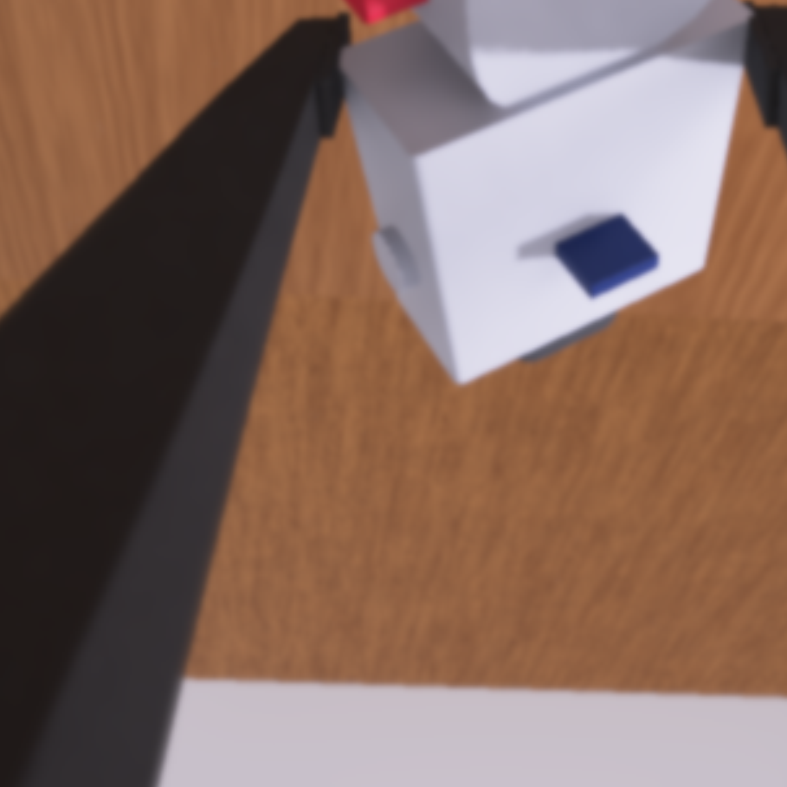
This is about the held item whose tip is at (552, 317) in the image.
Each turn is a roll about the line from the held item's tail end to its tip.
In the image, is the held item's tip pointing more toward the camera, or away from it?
away
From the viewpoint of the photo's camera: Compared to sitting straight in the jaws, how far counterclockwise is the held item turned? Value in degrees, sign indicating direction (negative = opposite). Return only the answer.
30
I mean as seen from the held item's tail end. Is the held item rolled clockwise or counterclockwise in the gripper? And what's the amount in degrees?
counterclockwise, 30 deg
